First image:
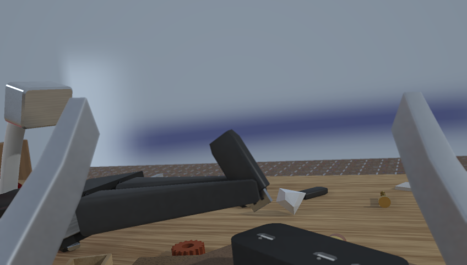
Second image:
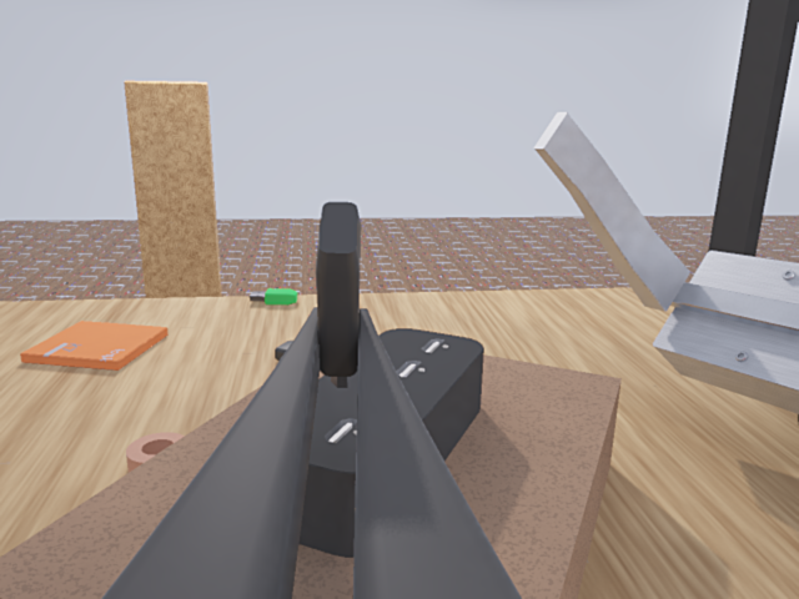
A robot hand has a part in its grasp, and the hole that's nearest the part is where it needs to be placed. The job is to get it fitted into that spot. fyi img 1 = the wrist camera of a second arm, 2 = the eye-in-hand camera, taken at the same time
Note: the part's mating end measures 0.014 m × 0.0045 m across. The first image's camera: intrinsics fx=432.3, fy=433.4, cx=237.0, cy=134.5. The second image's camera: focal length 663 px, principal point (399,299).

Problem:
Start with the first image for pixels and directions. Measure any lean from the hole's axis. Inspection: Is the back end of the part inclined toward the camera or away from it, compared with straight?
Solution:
The back end is inclined 13° away from the camera.
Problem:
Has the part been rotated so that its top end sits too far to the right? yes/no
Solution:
no
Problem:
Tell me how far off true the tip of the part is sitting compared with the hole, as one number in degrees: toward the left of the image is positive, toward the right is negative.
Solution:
-27°
